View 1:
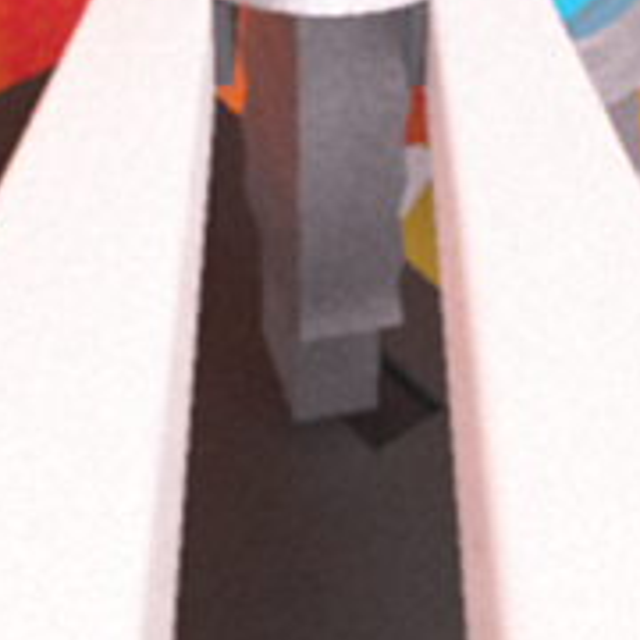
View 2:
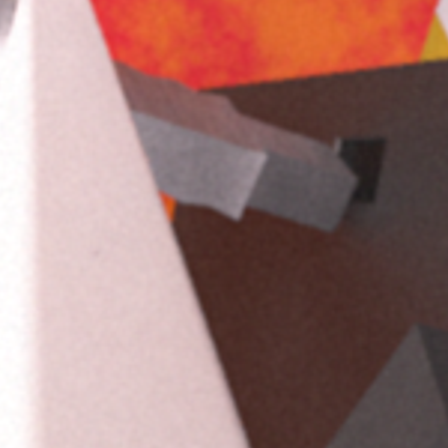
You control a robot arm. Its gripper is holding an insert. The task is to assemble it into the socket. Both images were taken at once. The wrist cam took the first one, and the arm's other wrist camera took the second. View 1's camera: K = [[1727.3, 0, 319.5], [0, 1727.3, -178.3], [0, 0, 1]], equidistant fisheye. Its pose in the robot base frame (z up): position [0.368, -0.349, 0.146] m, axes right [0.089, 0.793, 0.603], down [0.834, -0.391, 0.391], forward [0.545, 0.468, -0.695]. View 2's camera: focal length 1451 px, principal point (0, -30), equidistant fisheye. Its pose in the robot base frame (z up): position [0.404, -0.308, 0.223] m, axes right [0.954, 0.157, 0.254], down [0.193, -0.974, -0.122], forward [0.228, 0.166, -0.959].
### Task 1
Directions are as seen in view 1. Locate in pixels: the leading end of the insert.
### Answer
(318, 371)

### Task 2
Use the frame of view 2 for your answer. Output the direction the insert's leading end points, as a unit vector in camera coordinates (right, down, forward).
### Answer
[0.93, 0.33, 0.16]

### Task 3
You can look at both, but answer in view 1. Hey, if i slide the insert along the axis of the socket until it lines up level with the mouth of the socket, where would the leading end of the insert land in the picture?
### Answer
(319, 377)

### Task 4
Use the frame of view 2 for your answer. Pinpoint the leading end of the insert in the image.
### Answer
(333, 188)

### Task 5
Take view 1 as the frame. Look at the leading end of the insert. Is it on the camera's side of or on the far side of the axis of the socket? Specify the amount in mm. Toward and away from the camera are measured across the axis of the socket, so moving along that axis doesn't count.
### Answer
far side, 1.2 mm

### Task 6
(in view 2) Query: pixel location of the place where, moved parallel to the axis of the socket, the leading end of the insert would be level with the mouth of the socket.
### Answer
(338, 189)

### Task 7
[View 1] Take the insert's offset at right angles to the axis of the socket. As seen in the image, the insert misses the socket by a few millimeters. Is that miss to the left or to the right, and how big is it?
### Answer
To the left, 4.0 mm

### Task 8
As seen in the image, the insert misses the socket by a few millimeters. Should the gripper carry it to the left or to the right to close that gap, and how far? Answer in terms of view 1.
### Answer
To the right, 4.0 mm

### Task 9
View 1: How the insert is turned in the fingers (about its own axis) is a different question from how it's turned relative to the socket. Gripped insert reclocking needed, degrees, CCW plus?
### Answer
-14°

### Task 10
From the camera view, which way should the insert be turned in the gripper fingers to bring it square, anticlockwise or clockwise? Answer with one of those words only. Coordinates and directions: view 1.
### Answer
clockwise

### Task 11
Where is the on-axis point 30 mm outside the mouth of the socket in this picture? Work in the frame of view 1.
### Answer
(354, 136)

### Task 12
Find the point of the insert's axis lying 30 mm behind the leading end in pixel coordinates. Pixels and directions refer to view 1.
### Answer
(318, 98)

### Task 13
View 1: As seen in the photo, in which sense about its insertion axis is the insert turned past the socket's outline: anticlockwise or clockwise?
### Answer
clockwise

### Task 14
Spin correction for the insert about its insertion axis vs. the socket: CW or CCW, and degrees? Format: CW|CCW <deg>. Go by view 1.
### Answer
CCW 23

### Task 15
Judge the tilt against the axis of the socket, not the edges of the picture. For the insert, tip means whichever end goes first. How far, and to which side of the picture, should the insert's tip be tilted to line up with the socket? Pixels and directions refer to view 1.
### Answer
3° to the right

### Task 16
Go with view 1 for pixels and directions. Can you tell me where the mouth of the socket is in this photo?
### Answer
(364, 385)

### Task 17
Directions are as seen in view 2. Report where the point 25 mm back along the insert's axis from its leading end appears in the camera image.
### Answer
(151, 129)

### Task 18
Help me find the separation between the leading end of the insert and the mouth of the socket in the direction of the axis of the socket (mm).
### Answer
0.8 mm

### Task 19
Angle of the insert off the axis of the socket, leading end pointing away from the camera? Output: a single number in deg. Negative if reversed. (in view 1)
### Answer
-5

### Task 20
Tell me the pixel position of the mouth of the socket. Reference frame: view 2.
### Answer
(355, 169)

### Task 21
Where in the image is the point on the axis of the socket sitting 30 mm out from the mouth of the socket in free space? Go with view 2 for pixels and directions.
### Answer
(131, 117)

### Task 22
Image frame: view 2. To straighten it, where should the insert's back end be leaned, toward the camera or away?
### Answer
It should be leaned toward the camera.

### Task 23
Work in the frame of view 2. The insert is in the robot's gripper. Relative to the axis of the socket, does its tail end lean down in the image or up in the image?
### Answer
up
